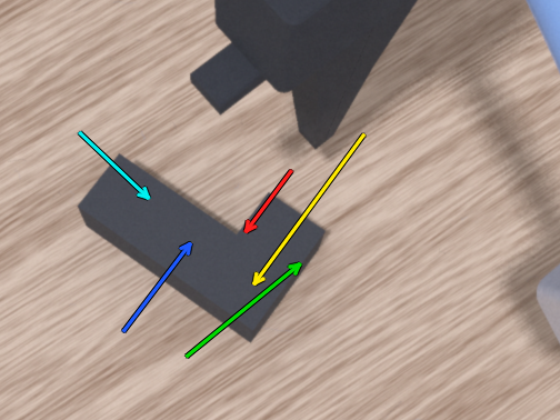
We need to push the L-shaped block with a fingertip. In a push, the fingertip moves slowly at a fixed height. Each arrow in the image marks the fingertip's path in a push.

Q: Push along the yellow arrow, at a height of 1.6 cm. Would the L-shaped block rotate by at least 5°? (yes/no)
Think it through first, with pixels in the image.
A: The push goes from [363, 135] to [254, 283].
In the image, it goes mostly down.
The center of mass is at [204, 247].
The push's line passes right of the center of mass.
Pushing down, right of the center of mass, turns it clockwise.
Answer: yes
